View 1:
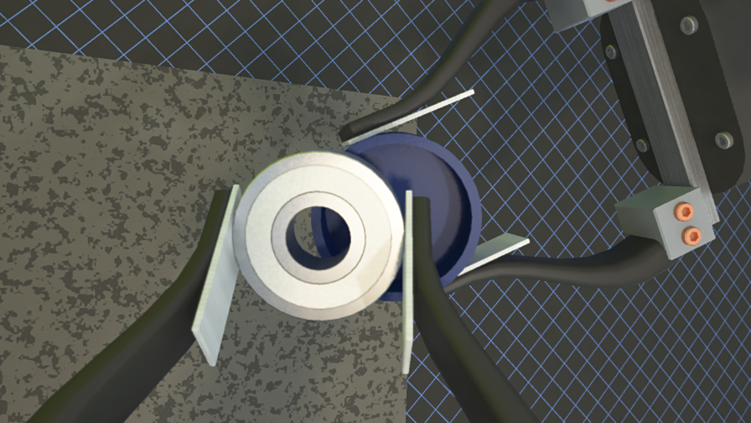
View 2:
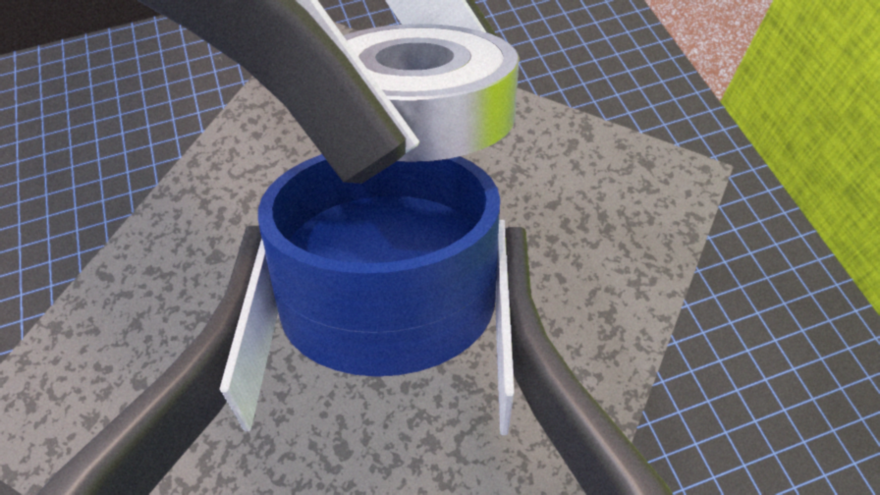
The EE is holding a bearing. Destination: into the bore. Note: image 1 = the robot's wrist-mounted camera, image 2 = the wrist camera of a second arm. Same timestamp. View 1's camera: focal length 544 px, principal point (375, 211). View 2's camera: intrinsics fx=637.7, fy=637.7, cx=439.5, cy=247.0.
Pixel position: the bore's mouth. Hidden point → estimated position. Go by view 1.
(396, 219)
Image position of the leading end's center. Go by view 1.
(324, 228)
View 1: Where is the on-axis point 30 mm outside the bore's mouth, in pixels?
(398, 245)
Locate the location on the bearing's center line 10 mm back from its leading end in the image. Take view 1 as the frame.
(319, 237)
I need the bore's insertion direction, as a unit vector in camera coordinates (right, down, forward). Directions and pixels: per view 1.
[0.02, -0.16, 0.99]
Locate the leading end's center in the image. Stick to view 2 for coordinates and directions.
(416, 113)
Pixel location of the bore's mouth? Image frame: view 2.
(380, 198)
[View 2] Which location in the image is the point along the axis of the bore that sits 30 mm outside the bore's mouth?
(367, 36)
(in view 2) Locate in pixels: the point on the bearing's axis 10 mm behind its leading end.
(415, 64)
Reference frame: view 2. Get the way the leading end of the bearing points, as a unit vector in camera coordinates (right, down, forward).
[0.01, 0.80, 0.59]
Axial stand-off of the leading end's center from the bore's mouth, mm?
9.3 mm
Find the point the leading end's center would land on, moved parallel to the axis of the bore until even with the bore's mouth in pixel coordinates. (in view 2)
(418, 155)
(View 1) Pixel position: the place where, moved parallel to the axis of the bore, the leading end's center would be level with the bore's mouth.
(328, 221)
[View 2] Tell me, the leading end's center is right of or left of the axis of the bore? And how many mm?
right, 7.9 mm
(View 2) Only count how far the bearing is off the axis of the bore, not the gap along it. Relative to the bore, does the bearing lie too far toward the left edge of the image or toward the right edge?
It lies too far toward the right edge.
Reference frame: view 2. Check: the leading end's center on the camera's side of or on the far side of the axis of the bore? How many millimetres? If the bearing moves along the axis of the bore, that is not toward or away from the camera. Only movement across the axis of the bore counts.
far side, 15.8 mm
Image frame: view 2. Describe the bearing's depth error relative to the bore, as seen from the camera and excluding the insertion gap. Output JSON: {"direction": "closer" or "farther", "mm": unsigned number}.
{"direction": "farther", "mm": 15.8}
